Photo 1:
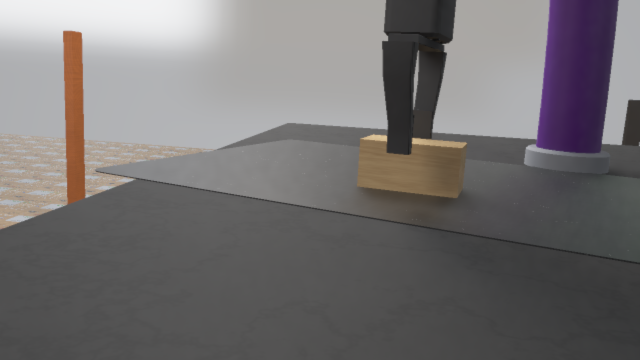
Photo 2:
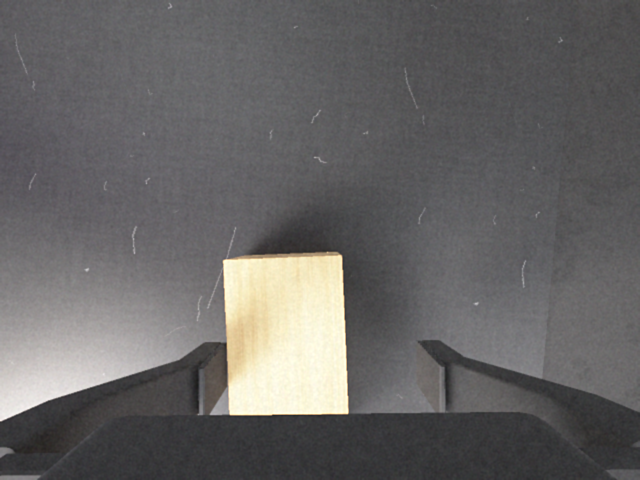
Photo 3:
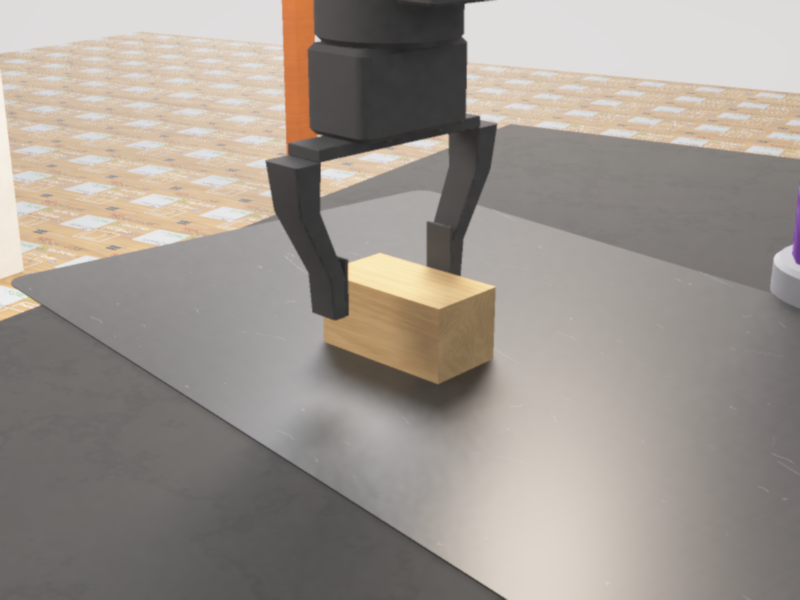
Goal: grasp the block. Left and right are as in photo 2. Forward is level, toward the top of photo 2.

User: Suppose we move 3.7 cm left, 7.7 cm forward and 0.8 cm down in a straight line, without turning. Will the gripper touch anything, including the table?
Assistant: No
